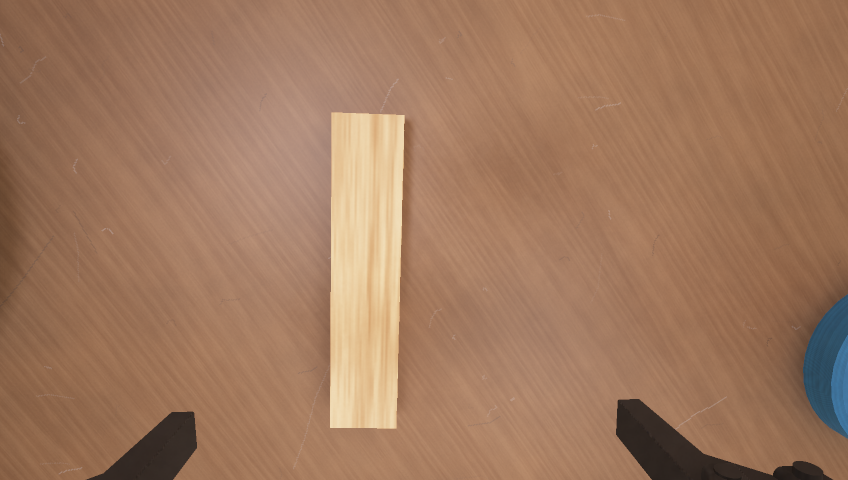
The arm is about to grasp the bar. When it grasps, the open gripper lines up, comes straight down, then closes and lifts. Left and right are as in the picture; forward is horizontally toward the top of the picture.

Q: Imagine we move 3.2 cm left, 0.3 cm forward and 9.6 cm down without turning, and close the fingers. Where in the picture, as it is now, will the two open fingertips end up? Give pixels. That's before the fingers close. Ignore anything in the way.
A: (214, 310) and (455, 305)

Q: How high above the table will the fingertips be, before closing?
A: 2.3 cm

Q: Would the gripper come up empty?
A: Yes

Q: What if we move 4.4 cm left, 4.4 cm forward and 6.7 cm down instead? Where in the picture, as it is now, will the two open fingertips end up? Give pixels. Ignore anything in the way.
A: (143, 224) and (431, 219)

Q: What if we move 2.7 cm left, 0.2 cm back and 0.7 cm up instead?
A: (64, 458) and (517, 443)

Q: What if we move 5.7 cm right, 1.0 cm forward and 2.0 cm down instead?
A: (421, 358) and (778, 350)

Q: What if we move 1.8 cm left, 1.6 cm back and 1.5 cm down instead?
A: (155, 454) and (529, 443)
